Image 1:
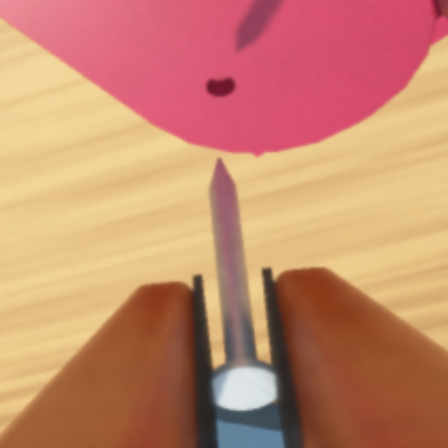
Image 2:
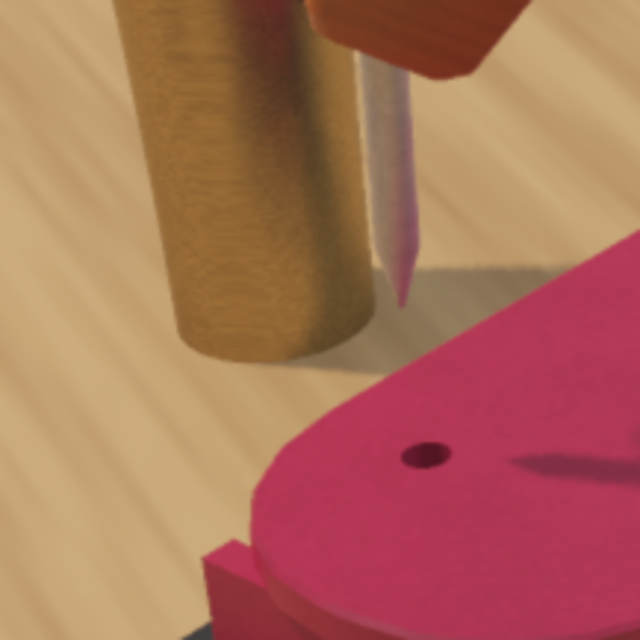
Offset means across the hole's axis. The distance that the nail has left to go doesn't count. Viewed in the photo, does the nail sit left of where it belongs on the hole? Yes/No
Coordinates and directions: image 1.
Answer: Yes

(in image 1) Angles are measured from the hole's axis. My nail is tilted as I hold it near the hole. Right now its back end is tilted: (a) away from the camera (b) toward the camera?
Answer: b

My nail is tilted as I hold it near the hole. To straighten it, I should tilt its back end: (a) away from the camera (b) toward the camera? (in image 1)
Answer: a

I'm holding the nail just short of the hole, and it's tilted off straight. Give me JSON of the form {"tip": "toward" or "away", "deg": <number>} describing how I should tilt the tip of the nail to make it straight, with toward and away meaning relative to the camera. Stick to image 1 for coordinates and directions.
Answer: {"tip": "toward", "deg": 2}
